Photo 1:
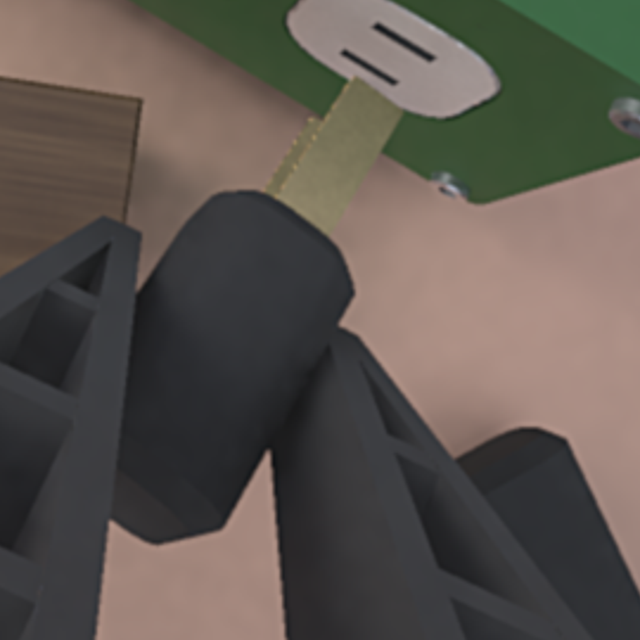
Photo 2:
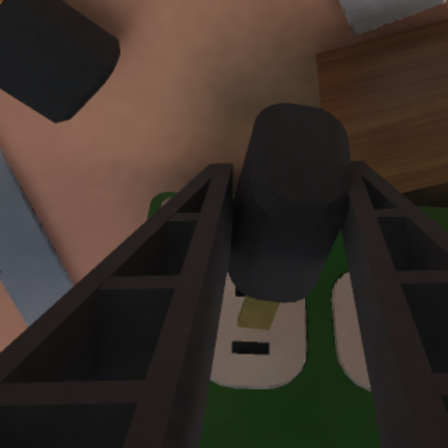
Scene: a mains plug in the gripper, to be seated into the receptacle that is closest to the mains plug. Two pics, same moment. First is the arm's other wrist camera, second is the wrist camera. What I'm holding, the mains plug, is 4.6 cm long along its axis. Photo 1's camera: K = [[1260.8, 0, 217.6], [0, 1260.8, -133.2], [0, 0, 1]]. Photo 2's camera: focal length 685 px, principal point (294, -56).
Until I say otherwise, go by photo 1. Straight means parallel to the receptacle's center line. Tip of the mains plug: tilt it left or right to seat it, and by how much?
Left by 4°
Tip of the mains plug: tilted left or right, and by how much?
Right by 4°
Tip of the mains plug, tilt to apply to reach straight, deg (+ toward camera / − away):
12°
